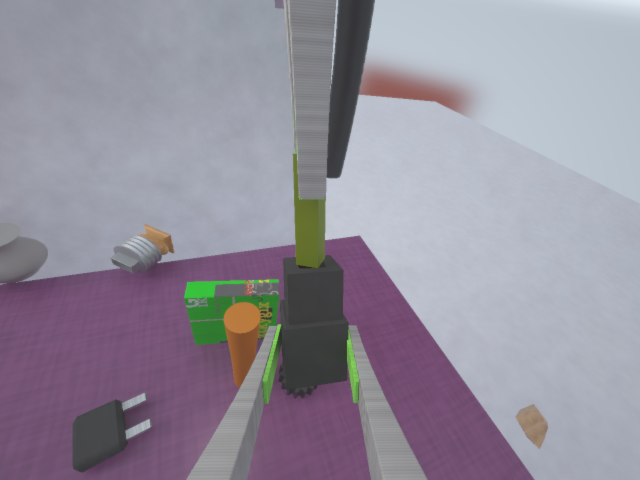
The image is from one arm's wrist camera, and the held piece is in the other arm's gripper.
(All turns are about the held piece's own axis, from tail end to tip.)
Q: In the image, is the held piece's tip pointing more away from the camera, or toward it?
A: Away
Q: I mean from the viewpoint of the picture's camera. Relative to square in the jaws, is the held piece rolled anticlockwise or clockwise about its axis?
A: Clockwise
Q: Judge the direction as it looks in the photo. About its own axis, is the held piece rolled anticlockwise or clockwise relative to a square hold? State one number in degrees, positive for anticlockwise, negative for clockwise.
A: -26
